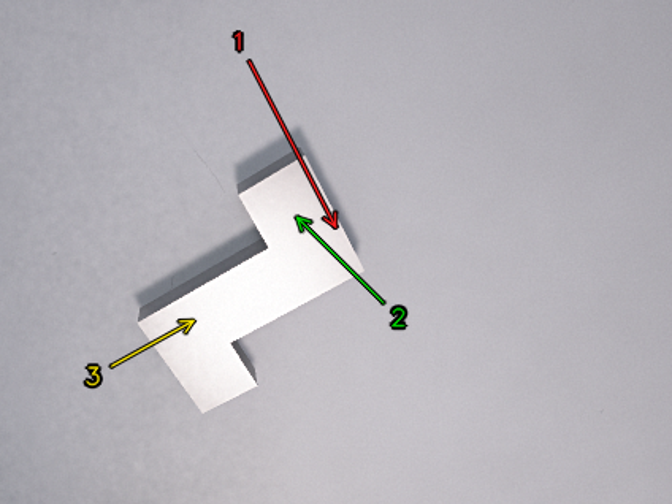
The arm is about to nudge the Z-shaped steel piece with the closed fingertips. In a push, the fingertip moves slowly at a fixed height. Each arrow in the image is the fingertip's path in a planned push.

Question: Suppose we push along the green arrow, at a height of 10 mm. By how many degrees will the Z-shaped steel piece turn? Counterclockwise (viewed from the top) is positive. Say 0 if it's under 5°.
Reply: 32
